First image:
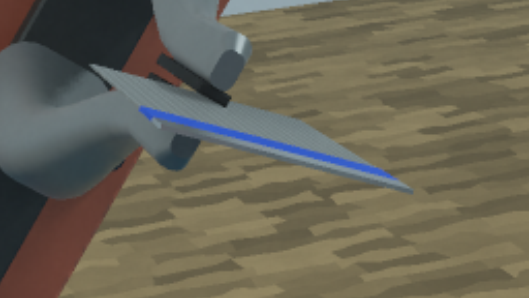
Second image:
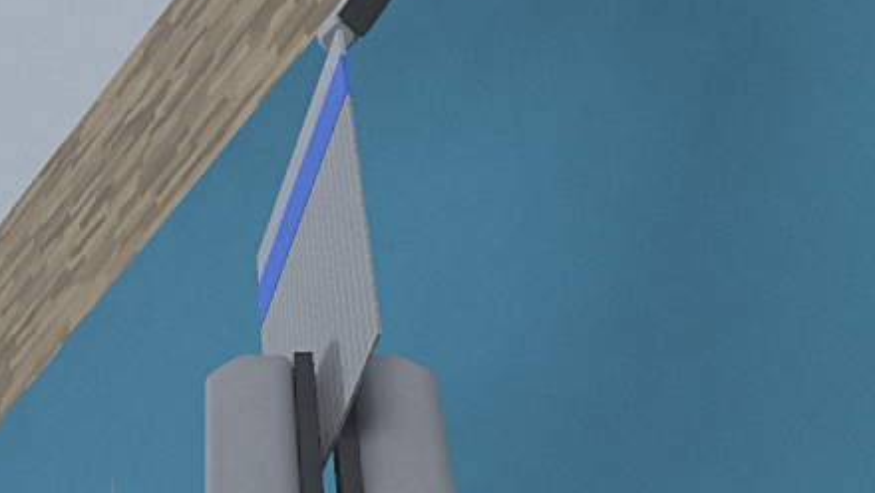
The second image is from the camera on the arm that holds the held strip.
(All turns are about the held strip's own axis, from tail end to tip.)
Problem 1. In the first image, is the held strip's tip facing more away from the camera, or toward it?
toward
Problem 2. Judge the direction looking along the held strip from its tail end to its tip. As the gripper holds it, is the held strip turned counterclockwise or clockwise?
clockwise
